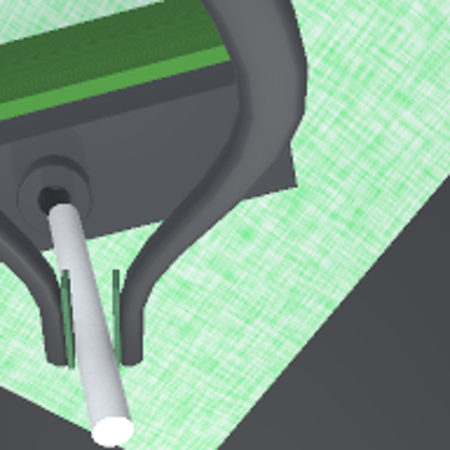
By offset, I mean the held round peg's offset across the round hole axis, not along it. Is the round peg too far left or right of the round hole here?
right
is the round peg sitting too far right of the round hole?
yes
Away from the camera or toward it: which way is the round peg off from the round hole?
away
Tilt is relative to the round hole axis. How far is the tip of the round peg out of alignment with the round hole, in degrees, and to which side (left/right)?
8 degrees, left
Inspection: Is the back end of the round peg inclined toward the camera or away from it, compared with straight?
The back end is inclined 10° away from the camera.
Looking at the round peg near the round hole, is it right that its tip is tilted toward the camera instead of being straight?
Yes
